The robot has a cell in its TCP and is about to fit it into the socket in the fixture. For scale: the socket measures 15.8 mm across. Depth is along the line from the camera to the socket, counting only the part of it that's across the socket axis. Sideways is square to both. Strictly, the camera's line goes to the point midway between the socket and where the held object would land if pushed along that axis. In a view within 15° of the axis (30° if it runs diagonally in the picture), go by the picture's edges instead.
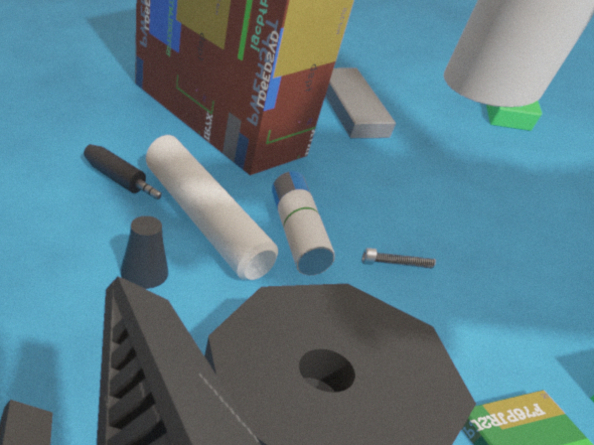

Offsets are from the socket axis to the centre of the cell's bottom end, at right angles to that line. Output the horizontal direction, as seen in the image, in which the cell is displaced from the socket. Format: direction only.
right

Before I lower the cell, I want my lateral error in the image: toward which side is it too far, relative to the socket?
The right.

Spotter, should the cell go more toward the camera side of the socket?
No

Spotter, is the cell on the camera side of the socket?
Yes

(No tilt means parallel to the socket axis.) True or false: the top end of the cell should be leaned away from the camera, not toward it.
True

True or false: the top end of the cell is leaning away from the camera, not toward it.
False

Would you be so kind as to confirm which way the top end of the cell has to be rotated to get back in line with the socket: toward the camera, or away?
Away
